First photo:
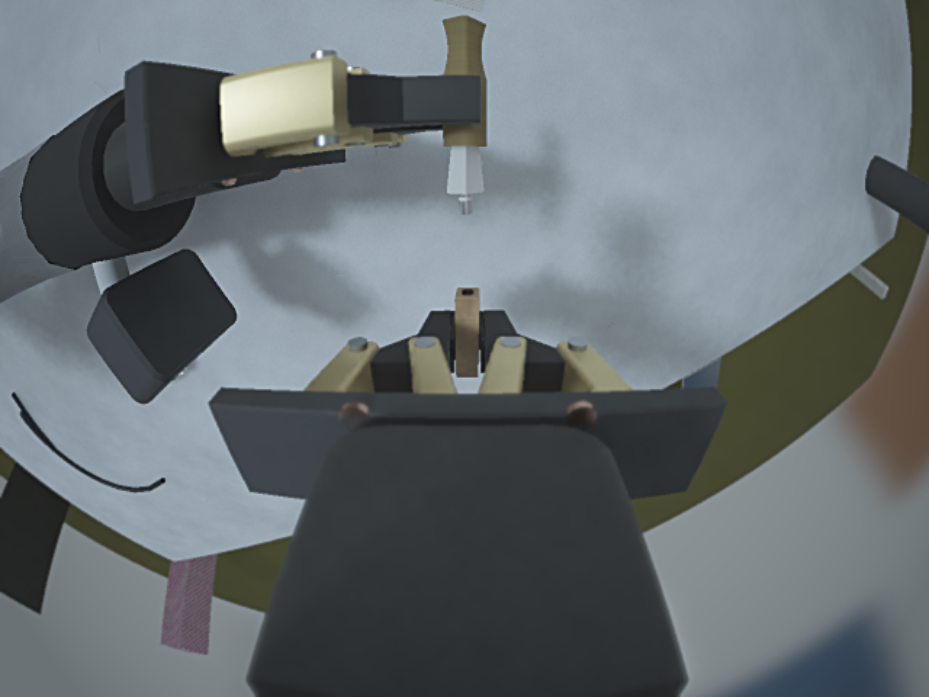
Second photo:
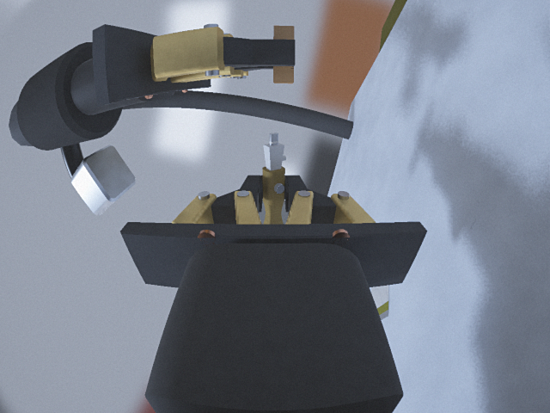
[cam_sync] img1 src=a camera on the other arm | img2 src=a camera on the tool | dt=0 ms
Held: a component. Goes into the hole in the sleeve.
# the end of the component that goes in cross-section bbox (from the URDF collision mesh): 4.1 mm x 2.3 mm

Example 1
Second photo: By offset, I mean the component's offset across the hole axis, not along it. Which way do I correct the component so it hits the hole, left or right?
right
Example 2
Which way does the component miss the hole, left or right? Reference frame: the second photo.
left
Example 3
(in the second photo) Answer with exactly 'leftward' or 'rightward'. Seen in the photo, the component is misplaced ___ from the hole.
leftward
